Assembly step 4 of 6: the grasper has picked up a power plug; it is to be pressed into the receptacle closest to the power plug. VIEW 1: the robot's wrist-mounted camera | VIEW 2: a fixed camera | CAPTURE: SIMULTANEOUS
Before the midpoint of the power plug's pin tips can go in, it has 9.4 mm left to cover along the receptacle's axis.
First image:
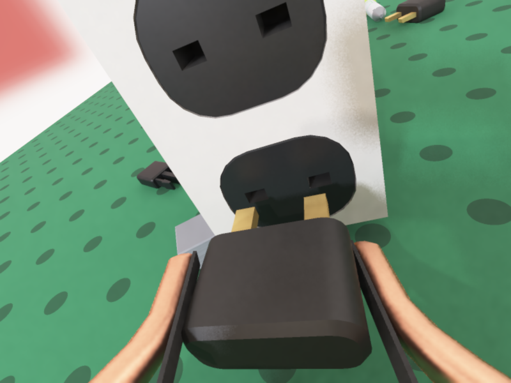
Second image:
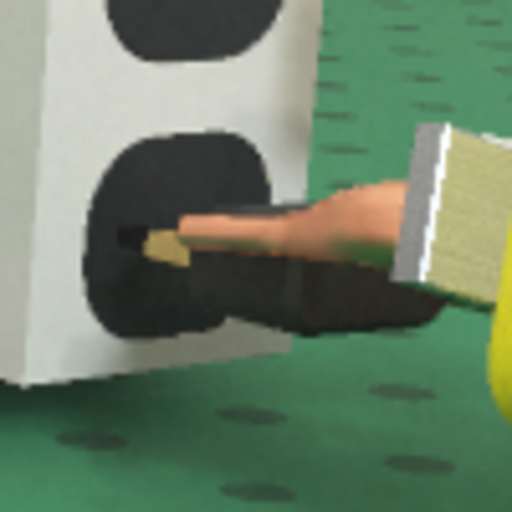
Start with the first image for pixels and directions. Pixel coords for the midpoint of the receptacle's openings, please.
(287, 188)

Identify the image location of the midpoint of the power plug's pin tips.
(280, 205)

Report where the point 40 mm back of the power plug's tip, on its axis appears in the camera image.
(271, 338)

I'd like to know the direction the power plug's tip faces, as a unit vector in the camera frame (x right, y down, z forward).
[0.12, -0.63, 0.77]

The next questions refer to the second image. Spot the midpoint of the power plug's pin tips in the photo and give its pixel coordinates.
(207, 239)

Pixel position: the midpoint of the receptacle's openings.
(178, 236)

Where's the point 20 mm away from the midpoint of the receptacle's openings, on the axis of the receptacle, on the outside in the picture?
(258, 257)

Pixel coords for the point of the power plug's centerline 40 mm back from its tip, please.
(364, 278)

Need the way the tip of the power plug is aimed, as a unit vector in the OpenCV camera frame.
[-0.60, -0.30, 0.75]

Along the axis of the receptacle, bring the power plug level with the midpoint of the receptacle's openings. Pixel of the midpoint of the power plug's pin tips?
(171, 229)

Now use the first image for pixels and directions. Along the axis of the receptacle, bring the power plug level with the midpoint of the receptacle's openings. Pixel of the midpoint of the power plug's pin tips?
(280, 187)

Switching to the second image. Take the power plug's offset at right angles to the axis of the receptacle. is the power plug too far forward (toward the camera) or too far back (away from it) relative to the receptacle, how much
too far forward, 2.3 mm

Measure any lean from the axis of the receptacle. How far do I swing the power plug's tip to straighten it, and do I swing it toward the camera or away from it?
3°, toward the camera

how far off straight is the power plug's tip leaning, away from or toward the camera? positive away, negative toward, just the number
+3°

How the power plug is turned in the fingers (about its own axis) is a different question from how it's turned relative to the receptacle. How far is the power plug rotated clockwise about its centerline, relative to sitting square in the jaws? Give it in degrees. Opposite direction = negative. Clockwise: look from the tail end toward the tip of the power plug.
-15

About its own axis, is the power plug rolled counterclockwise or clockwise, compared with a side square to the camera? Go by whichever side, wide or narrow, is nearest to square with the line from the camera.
counterclockwise

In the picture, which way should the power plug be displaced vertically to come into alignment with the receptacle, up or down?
Down

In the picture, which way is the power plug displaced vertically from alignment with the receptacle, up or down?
Up

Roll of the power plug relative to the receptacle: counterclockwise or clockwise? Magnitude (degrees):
clockwise, 1°

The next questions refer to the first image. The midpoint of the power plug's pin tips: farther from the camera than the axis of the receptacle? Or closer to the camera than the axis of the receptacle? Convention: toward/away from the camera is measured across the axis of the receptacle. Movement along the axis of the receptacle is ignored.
closer

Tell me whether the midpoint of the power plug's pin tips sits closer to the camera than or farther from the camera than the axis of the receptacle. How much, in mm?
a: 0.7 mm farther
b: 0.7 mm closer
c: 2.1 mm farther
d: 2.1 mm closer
b

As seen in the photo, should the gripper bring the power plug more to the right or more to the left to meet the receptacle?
It should bring it more to the right.

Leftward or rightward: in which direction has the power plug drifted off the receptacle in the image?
Leftward
